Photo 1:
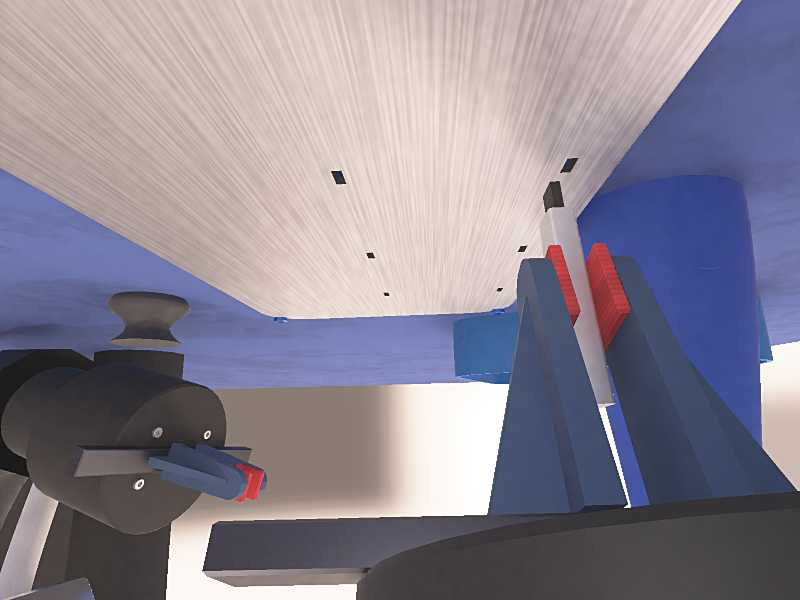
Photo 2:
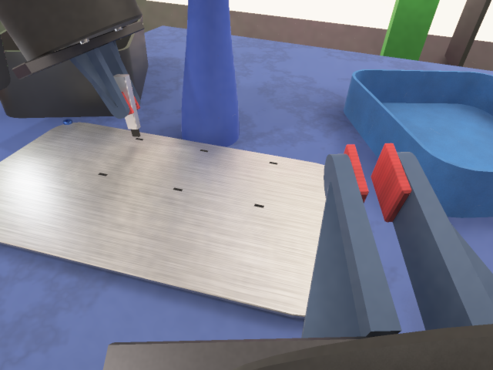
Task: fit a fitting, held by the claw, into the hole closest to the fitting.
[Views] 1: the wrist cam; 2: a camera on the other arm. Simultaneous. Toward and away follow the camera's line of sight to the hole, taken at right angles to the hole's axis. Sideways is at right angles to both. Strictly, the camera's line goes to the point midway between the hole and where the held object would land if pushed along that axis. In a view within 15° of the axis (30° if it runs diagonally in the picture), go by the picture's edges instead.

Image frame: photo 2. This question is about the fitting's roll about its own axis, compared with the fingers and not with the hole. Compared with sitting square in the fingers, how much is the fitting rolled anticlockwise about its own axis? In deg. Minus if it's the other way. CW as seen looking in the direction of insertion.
0

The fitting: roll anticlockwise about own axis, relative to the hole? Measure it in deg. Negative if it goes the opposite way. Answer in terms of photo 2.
-2

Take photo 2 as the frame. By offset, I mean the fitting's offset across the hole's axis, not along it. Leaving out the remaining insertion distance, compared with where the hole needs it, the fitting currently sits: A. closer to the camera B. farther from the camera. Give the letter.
A

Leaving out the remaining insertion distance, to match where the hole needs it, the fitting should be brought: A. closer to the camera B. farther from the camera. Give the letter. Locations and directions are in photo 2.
B

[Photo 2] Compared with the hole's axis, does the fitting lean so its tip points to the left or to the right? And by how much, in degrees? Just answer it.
Right, 5°

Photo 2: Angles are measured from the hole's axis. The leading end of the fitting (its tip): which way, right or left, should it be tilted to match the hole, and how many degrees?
Left, 5°

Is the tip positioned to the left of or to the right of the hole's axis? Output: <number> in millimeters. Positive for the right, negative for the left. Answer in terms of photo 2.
-1.7

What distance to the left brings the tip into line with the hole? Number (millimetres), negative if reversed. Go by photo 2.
-1.7

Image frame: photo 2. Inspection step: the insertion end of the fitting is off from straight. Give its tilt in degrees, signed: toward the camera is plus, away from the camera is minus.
5°

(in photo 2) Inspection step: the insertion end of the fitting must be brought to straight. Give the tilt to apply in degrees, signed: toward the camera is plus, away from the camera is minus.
-5°

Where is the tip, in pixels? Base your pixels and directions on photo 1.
x=550, y=188

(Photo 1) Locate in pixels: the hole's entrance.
x=568, y=165

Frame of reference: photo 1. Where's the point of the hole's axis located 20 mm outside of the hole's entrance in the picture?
x=579, y=258

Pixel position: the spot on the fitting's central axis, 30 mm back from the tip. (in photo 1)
x=575, y=329

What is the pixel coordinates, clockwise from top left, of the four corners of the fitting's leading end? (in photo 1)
x=549, y=181, x=559, y=180, x=551, y=195, x=542, y=196

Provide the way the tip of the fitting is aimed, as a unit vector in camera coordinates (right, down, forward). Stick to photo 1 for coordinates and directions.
[-0.04, -0.94, 0.33]

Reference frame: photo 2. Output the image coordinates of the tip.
x=136, y=136

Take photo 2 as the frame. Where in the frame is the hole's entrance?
x=139, y=139

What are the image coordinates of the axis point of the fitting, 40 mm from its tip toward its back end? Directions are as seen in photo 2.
x=122, y=81

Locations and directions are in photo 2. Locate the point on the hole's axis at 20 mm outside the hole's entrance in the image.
x=135, y=114

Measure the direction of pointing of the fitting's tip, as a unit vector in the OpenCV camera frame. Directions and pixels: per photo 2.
[0.05, 0.82, 0.56]

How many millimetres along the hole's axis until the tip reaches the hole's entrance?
4.7 mm

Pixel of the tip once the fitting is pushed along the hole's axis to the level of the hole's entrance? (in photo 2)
x=137, y=141

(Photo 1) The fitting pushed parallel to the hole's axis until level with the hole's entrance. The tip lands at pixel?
x=548, y=167
